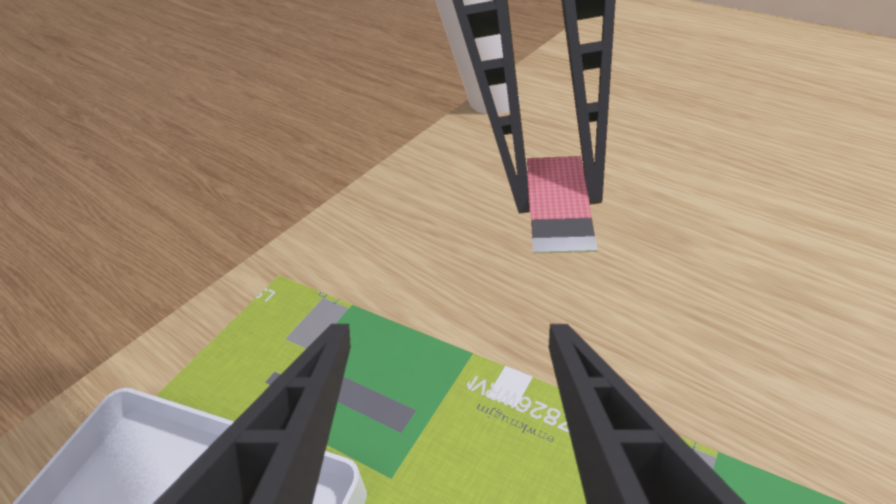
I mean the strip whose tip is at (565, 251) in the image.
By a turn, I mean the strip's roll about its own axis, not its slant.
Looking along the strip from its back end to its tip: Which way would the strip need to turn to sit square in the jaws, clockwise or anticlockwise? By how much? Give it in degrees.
7 degrees clockwise
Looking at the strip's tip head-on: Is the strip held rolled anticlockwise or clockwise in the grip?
Clockwise
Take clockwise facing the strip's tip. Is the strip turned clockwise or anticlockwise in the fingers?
Clockwise
